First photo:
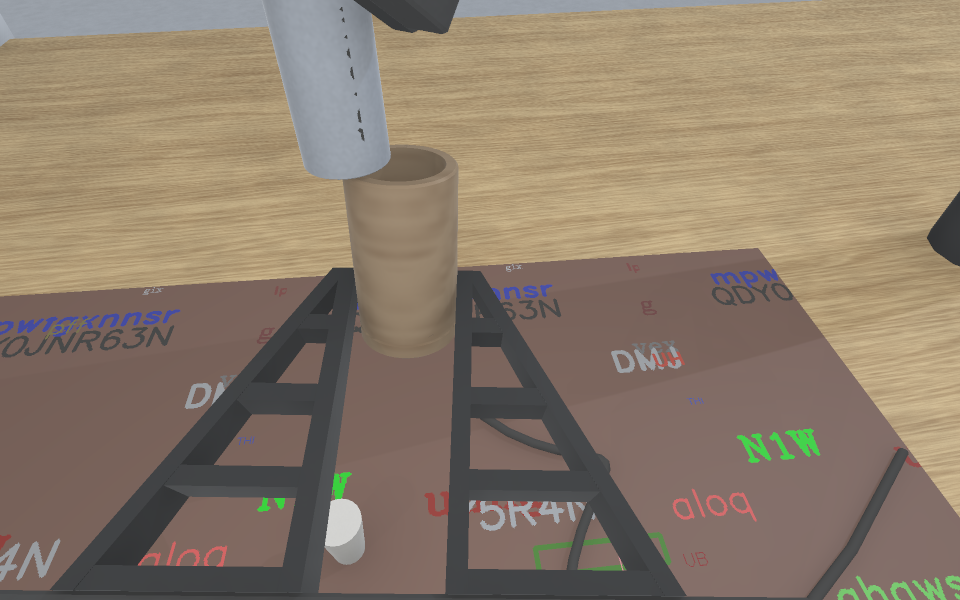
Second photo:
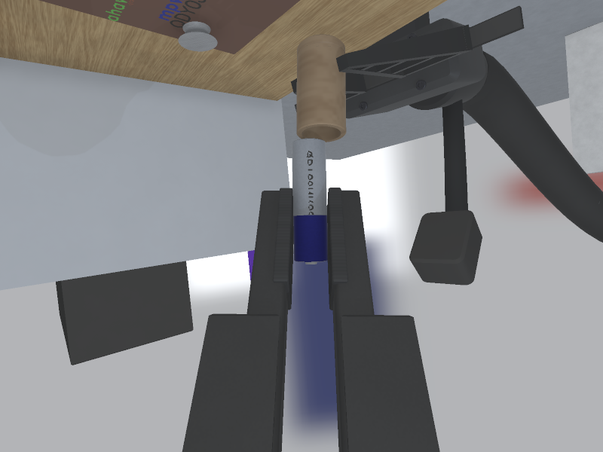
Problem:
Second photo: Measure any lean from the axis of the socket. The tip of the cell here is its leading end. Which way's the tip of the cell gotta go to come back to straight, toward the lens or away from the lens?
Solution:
Away
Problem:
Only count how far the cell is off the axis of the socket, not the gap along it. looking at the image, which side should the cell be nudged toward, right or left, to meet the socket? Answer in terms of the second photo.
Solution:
right
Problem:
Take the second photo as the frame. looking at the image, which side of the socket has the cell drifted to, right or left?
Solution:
left
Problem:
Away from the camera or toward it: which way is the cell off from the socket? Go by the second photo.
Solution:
away
